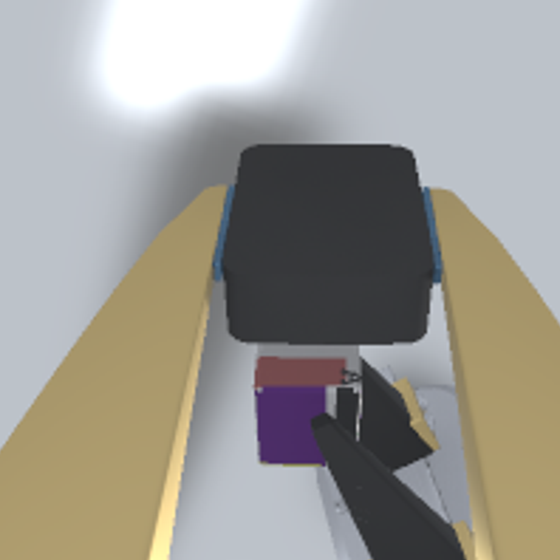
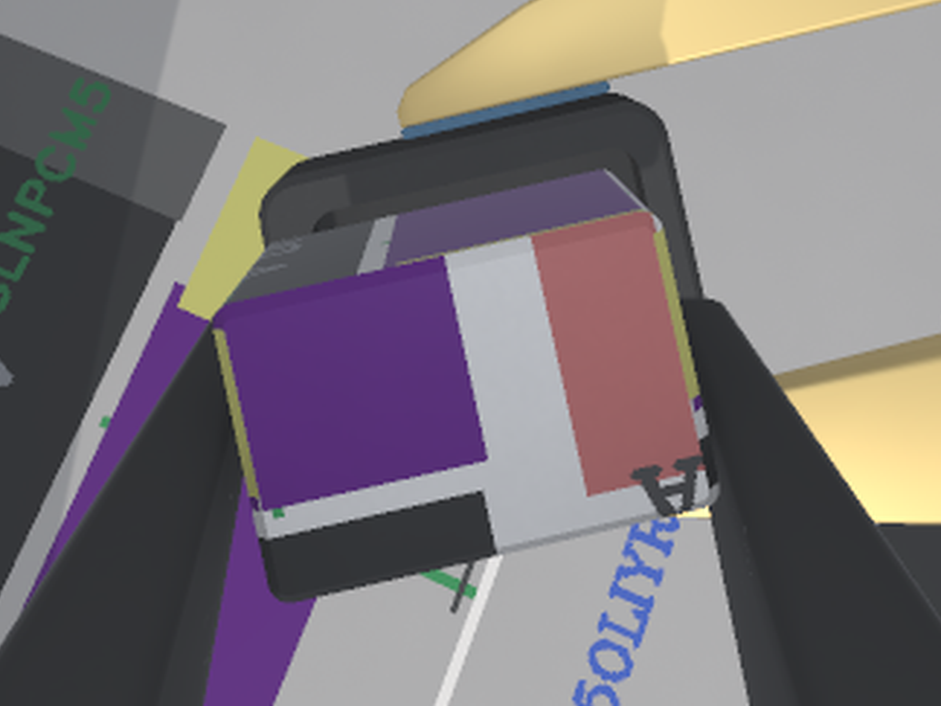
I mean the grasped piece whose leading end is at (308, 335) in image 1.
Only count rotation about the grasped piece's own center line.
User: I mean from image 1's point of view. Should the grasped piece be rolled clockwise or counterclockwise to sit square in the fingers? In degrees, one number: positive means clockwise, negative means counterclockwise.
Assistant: -11
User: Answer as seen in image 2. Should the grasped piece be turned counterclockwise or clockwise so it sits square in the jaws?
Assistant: clockwise
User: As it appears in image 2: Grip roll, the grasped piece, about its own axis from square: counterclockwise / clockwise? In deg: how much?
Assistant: counterclockwise, 11°
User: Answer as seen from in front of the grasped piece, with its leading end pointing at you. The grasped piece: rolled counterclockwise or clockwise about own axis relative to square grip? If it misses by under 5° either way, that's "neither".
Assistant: clockwise
